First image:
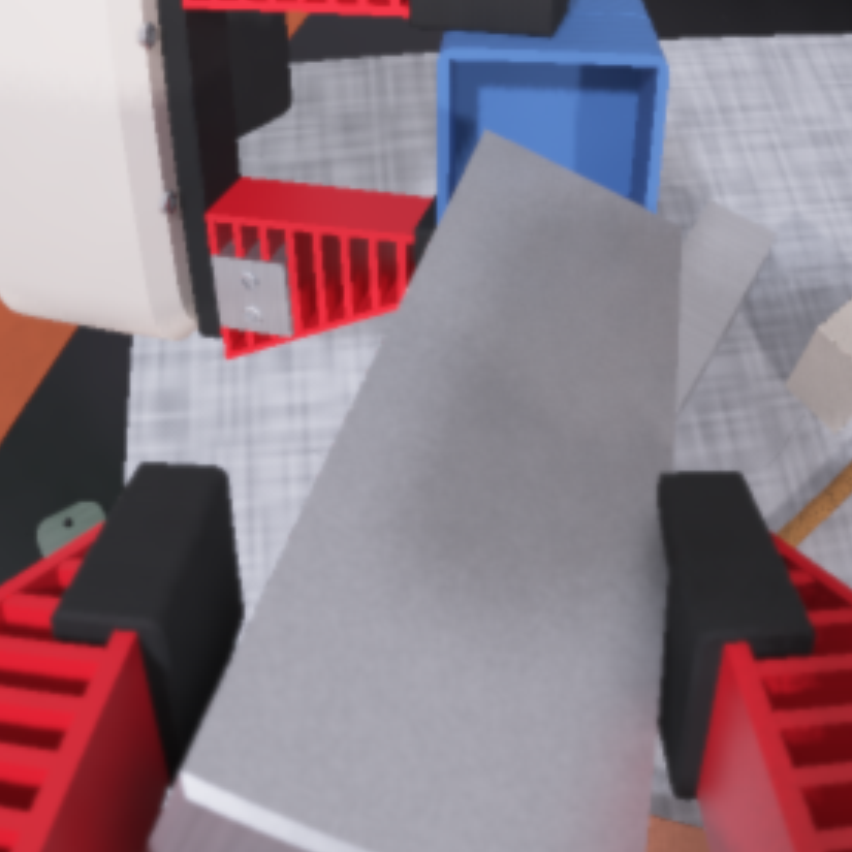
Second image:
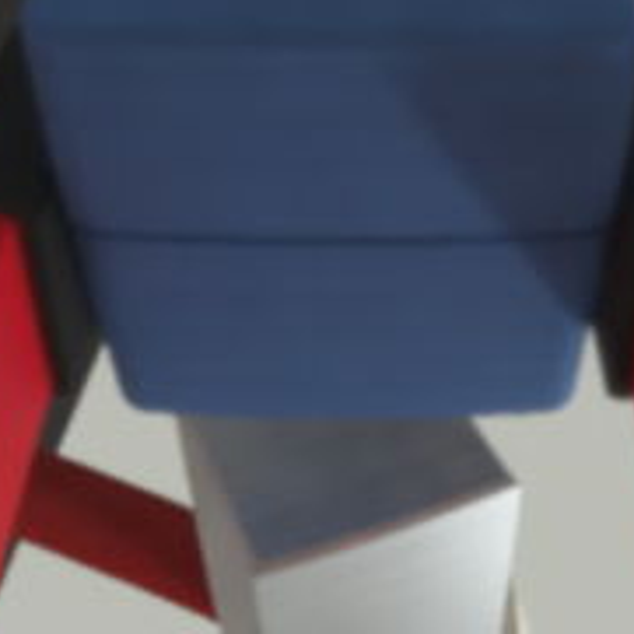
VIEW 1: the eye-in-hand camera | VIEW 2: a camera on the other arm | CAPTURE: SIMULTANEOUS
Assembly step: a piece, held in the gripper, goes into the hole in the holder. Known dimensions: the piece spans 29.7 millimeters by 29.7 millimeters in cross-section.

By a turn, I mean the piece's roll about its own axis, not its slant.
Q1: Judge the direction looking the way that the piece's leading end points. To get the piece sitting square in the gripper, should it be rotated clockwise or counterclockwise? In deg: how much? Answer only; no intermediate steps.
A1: Counterclockwise, 23°
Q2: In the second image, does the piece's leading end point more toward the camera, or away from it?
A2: Toward
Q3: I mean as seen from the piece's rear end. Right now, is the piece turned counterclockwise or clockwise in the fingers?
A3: Clockwise
